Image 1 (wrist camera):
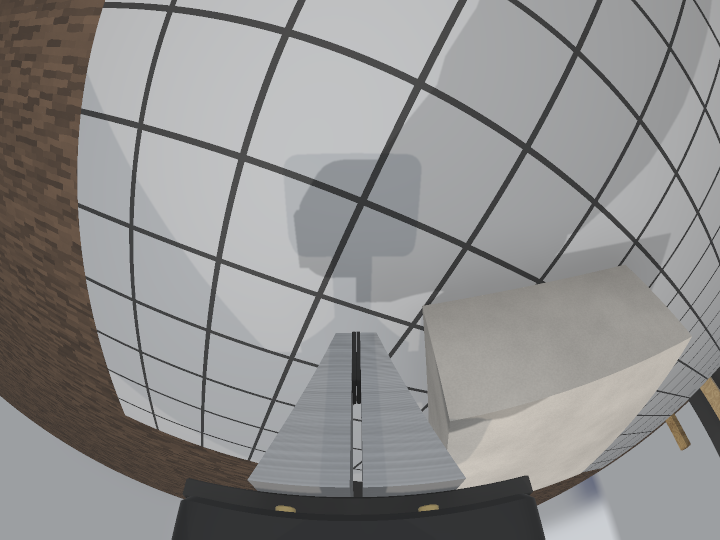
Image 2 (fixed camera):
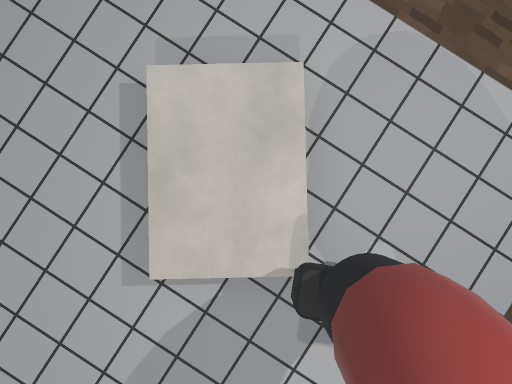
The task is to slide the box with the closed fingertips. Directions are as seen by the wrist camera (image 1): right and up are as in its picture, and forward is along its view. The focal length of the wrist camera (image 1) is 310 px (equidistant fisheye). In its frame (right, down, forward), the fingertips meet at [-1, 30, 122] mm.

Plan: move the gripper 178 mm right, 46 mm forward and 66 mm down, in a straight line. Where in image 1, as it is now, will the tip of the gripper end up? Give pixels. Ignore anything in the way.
[598, 399]

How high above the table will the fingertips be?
26 mm

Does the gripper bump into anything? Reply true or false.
true

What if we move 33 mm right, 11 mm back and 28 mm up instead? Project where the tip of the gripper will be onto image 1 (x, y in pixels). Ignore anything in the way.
[445, 275]

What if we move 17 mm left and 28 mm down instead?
[317, 406]

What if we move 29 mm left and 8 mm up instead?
[285, 324]

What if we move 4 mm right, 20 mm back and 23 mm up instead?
[366, 290]

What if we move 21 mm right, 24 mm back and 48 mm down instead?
[410, 476]

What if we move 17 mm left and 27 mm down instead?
[316, 404]

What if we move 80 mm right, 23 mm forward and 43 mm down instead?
[504, 403]
